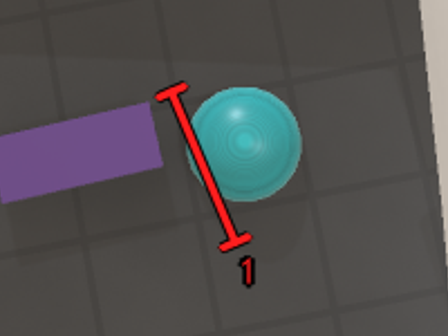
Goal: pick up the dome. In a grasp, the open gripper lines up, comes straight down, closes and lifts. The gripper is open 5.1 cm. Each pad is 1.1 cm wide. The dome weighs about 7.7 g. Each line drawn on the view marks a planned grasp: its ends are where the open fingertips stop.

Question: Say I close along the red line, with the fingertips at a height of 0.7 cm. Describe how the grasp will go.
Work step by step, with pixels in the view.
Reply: Open fingertips: (171, 91) and (235, 242)
Way in: clear.
The fingers overlap it by 0.9 cm from their tips.
They meet a corner or a slope.
That's too steep for friction to hold.
Answer: It slips out as the fingers close.
